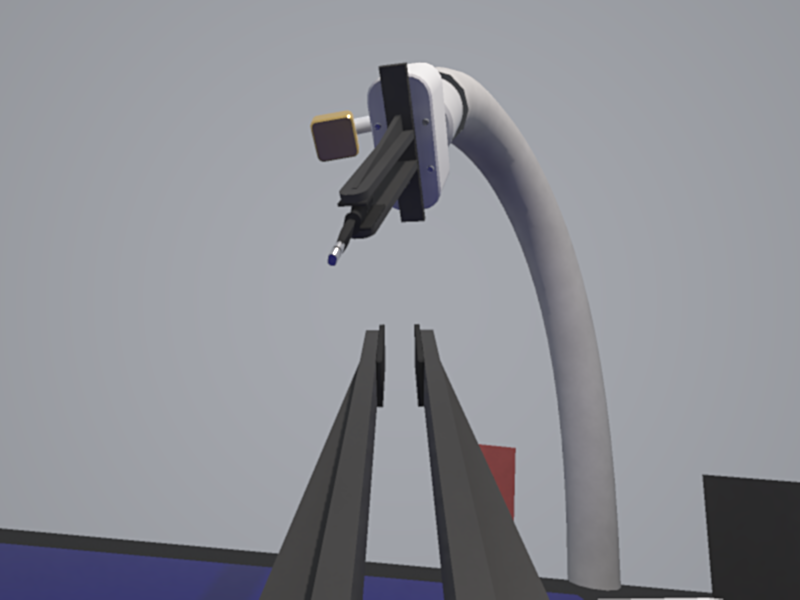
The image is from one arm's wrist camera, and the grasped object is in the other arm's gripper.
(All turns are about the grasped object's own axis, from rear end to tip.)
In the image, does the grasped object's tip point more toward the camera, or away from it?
Toward

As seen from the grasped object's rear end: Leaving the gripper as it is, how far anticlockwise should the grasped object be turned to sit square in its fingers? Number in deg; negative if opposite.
-23.4
